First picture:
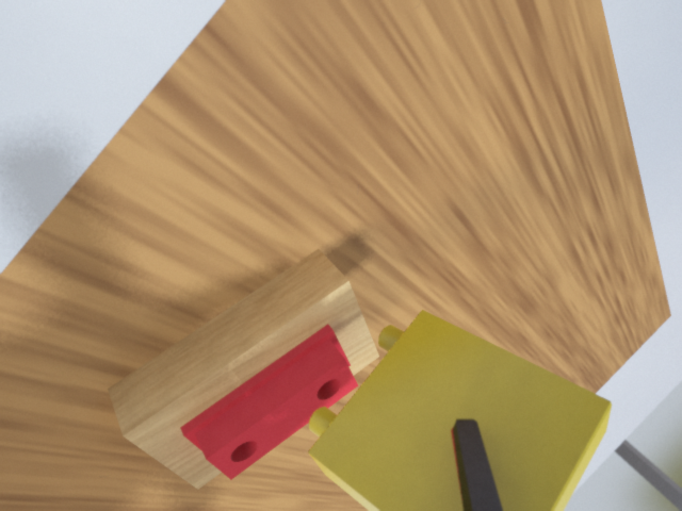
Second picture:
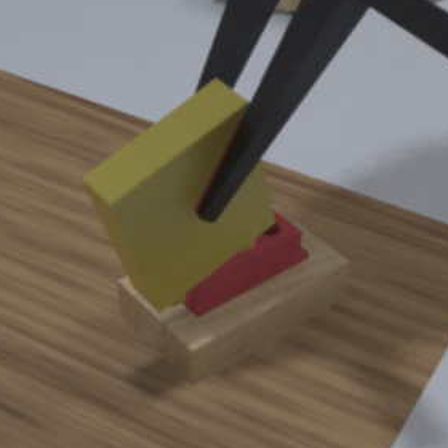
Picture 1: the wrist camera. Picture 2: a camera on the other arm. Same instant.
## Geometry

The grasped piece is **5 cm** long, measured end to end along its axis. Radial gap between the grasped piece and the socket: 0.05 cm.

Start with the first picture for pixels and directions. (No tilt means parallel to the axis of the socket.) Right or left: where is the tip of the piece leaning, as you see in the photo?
left
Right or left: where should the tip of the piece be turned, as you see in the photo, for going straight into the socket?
right
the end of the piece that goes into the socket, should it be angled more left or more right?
right
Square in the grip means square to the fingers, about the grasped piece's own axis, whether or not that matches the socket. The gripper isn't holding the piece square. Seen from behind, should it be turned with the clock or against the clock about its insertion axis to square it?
It should be turned with the clock.
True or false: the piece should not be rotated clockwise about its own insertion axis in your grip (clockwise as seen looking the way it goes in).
False
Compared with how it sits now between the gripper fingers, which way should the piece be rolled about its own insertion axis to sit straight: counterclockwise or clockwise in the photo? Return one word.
clockwise
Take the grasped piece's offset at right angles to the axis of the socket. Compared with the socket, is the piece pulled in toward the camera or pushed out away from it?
Pulled in
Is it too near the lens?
Yes
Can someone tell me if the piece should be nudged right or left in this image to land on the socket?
It should be nudged left.
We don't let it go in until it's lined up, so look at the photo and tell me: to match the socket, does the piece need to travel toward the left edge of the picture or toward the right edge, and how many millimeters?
Toward the left edge, 19 mm
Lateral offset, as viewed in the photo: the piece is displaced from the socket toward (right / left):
Right
